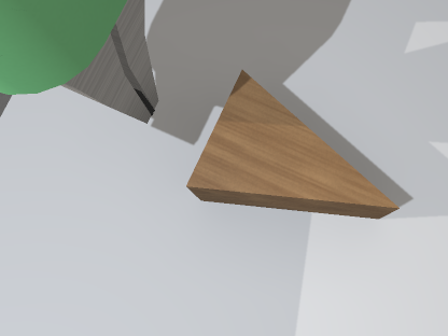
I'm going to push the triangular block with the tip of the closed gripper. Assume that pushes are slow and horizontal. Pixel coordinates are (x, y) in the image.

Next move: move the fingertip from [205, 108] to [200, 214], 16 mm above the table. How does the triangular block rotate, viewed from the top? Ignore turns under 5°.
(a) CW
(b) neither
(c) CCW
c
